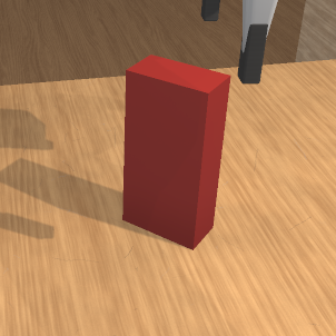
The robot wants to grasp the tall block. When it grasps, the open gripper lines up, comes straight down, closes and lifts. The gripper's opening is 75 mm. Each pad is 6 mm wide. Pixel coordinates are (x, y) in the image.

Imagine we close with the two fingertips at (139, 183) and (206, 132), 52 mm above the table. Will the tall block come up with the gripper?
Yes.
